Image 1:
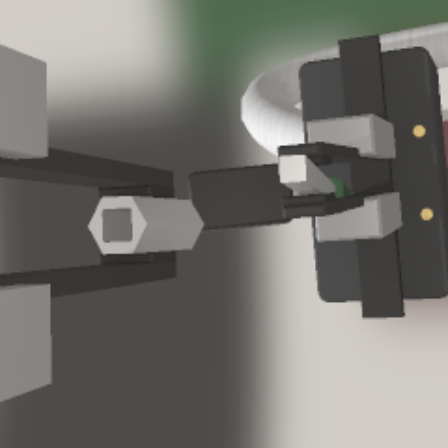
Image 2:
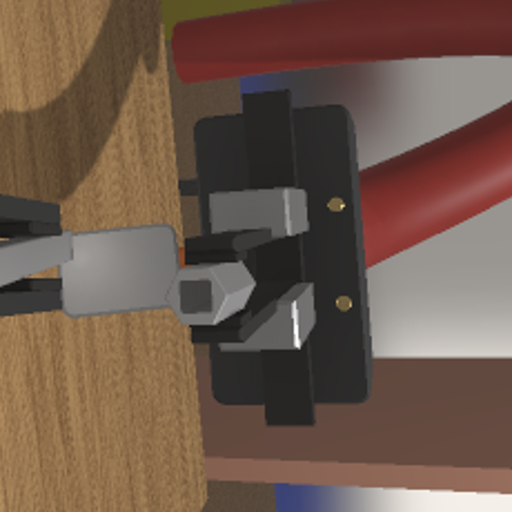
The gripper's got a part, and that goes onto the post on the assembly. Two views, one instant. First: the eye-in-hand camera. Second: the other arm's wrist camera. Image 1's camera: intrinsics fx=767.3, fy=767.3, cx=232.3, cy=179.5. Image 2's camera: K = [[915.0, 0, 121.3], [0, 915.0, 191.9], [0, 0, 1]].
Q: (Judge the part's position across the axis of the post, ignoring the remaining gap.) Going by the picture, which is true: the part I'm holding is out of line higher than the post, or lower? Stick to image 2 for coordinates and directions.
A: lower
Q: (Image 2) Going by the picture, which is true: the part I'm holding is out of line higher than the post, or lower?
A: lower
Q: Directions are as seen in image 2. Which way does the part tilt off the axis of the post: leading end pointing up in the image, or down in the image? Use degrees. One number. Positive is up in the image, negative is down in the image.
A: 2
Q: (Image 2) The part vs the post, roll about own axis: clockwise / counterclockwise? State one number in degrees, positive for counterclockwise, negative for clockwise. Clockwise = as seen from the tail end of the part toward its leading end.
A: -2
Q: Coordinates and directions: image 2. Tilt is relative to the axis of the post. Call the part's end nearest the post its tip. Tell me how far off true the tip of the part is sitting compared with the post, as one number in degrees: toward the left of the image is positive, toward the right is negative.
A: 7°
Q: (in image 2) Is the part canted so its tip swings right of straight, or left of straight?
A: Left
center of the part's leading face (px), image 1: (178, 225)
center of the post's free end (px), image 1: (292, 168)
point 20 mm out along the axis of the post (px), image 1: (277, 157)
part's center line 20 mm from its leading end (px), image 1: (141, 225)
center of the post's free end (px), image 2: (57, 245)
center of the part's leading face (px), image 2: (195, 296)
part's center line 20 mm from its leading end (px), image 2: (217, 288)
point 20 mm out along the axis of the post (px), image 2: (81, 238)
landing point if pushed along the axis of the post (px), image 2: (194, 297)
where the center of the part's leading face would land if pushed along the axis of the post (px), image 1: (180, 225)
